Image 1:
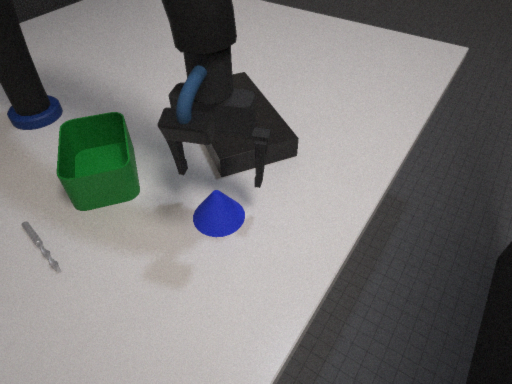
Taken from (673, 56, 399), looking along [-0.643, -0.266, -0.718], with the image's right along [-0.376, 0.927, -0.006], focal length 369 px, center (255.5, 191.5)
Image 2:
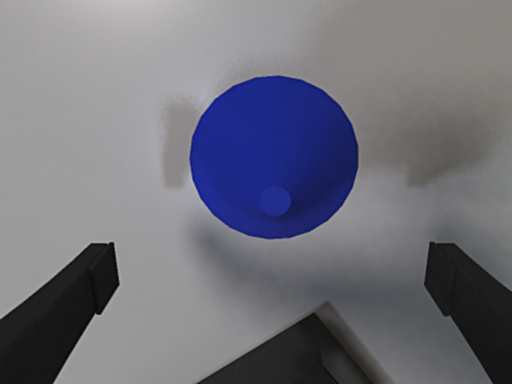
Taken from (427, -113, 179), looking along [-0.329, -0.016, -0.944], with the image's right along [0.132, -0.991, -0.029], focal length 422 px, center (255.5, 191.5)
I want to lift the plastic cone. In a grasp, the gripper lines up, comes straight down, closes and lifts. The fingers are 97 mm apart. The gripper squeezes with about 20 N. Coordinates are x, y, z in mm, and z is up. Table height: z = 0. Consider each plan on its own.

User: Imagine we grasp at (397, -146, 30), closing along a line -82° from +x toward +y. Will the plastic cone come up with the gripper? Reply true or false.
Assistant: false

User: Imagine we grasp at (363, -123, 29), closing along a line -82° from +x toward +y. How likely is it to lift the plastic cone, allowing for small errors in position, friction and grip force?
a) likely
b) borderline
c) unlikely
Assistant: c
